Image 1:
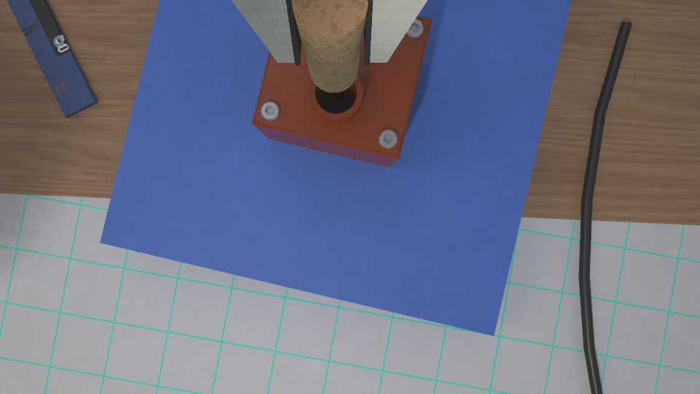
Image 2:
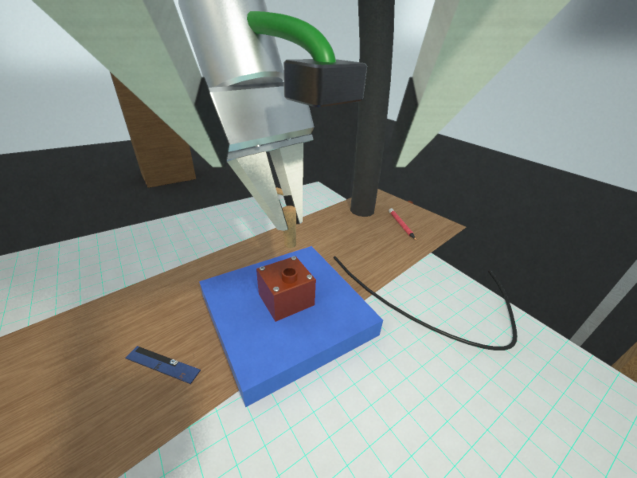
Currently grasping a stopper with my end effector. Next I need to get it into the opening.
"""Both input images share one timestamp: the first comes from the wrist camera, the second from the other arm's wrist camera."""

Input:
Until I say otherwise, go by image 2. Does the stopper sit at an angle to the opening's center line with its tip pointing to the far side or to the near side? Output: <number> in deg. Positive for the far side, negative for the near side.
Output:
-2.6
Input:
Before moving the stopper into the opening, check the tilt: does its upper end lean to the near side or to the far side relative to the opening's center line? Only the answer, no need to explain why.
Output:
Far side
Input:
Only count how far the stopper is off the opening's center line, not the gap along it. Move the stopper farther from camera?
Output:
Yes
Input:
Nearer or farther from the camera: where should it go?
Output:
farther
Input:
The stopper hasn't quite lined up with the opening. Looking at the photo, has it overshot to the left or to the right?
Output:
It has overshot to the right.
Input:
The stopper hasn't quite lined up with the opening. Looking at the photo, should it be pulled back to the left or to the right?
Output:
It should be pulled back to the left.
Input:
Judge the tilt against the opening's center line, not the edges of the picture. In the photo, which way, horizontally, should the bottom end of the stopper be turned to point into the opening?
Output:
Left
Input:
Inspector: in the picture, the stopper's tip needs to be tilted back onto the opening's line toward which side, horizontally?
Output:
Left
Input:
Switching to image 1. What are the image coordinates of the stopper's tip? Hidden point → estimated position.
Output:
(333, 68)
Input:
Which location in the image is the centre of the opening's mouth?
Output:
(336, 92)
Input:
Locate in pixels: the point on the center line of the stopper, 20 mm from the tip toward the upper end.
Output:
(332, 41)
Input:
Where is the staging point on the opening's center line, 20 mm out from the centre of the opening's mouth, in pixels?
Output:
(334, 78)
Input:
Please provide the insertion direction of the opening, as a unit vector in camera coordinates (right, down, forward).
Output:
[-0.01, 0.02, 1.00]
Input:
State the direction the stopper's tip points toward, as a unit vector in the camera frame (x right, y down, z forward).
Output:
[-0.01, 0.07, 1.00]
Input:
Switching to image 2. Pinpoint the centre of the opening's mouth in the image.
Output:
(289, 271)
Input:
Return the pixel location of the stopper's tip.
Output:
(290, 244)
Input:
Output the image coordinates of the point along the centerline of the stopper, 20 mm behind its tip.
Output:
(289, 227)
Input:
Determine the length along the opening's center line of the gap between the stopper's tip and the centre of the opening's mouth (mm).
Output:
38.2
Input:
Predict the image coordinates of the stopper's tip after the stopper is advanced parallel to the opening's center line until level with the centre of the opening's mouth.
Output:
(290, 272)
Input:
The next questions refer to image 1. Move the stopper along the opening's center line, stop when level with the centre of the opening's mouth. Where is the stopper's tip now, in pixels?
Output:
(336, 98)
